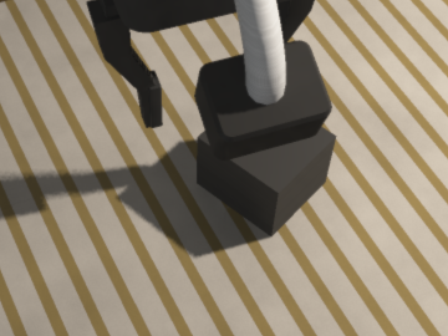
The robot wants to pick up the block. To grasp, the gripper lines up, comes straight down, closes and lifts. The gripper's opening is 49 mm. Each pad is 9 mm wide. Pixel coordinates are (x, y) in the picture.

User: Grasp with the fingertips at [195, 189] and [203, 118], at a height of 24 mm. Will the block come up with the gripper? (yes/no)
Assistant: no
